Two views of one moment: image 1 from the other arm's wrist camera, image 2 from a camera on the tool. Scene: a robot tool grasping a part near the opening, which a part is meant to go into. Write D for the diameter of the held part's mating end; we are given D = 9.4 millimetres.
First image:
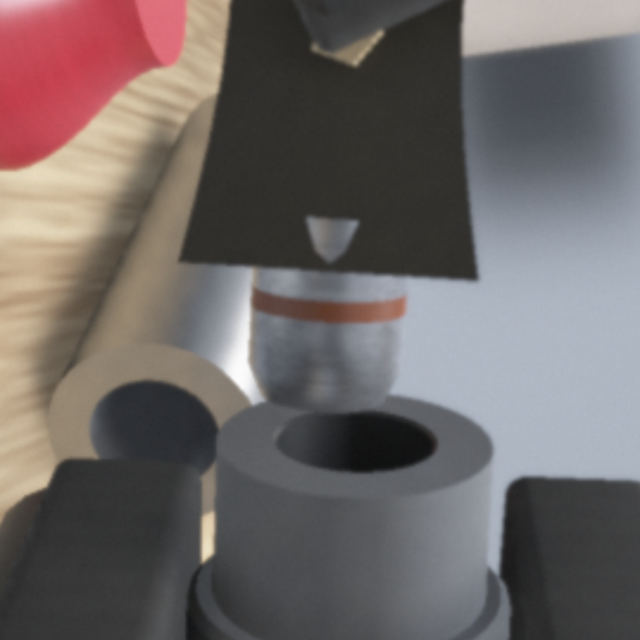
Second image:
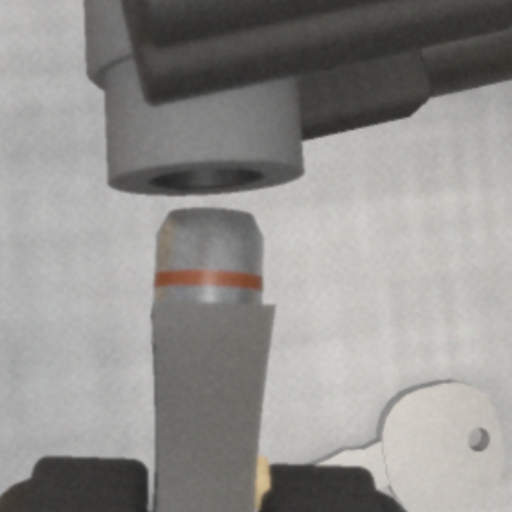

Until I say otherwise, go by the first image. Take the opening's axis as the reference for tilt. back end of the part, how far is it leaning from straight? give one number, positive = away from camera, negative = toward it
+5°

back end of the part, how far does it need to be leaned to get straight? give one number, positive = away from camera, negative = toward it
-5°

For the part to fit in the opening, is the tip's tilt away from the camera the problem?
No

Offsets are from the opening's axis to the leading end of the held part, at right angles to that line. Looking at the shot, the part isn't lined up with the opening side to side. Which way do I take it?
Right
